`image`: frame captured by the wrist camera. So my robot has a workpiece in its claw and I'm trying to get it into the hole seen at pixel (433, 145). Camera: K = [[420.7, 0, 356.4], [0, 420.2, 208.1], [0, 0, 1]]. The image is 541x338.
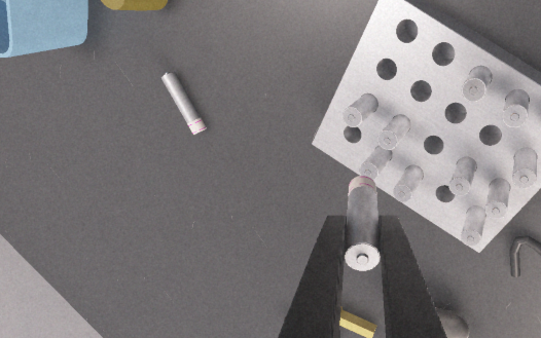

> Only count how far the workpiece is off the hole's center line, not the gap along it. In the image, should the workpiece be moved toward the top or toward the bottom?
Bottom
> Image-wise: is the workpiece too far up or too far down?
Too far up
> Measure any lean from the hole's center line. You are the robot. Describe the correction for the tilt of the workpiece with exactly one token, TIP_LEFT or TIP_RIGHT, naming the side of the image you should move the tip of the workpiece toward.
TIP_RIGHT
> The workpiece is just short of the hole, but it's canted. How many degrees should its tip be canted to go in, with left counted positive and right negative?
-20°
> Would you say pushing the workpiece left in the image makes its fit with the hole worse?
Yes
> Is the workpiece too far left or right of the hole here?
left
